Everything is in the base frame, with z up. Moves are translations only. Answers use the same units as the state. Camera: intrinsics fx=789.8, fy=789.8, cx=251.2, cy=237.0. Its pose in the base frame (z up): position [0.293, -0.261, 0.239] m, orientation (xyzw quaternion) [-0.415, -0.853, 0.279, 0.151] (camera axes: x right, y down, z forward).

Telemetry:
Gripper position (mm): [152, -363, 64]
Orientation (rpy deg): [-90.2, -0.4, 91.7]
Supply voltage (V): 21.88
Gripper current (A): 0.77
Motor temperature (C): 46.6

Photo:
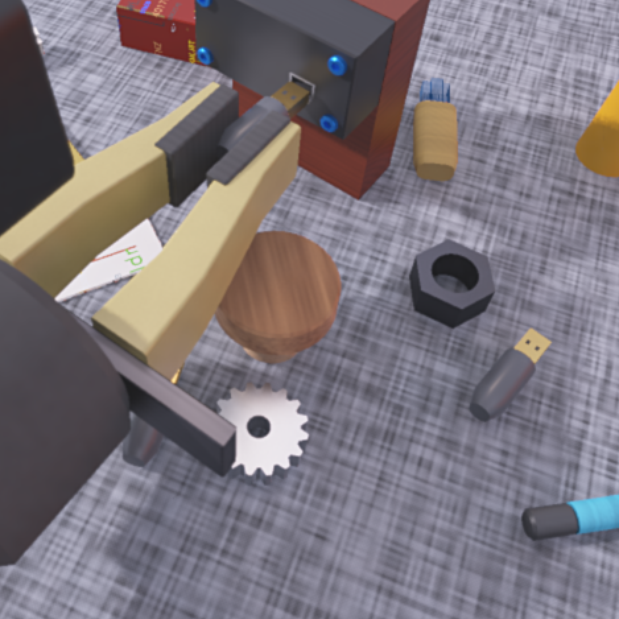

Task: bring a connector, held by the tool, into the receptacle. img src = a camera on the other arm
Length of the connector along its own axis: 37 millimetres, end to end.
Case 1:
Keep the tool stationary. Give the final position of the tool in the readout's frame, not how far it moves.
[152, -363, 64]
